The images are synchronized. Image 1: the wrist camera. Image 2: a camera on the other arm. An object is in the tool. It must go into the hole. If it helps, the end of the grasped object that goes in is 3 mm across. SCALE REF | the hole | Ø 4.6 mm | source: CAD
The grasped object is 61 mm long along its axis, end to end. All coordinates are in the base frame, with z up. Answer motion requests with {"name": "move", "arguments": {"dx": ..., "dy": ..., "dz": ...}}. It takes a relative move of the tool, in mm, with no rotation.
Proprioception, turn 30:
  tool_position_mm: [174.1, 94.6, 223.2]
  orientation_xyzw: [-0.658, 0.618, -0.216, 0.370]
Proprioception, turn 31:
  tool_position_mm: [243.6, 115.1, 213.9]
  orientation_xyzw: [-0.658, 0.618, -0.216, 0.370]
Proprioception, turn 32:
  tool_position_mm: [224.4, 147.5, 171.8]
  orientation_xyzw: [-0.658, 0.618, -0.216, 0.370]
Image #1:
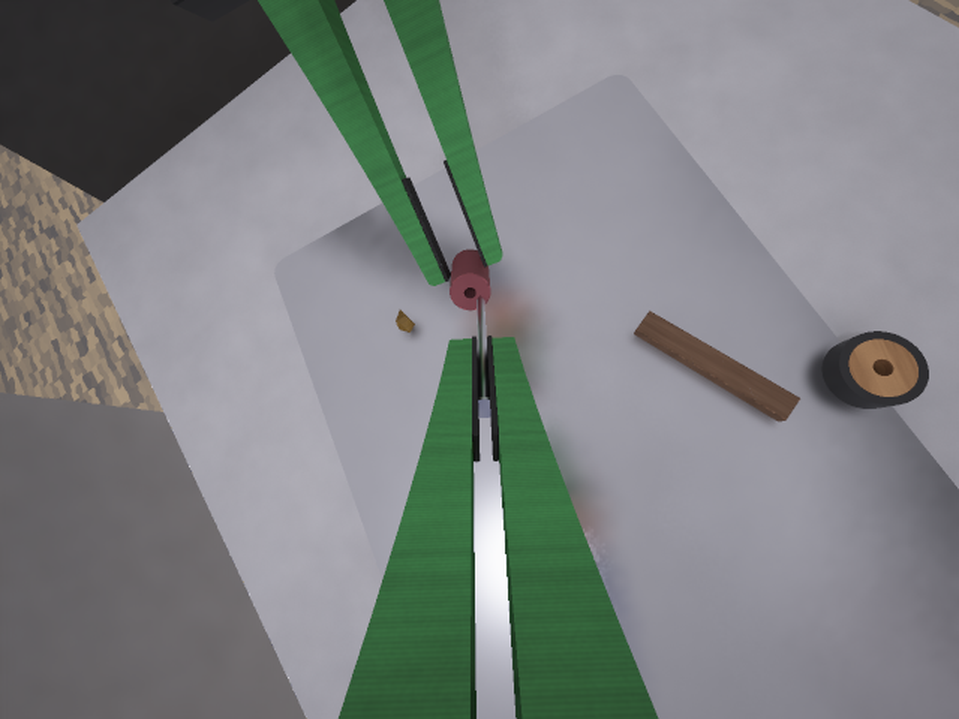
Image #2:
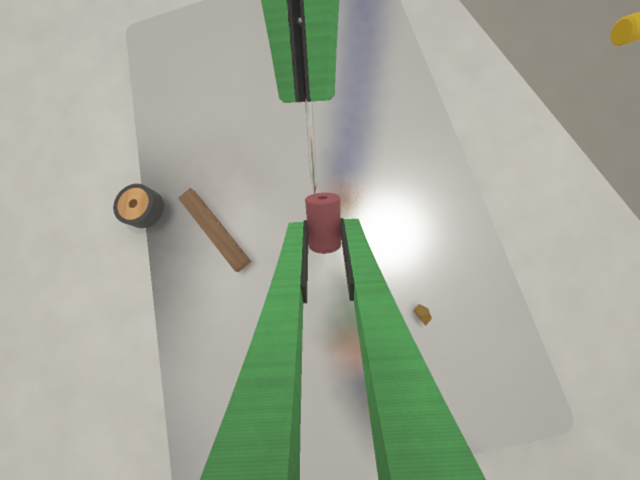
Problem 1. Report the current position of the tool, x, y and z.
[224.4, 147.5, 171.8]
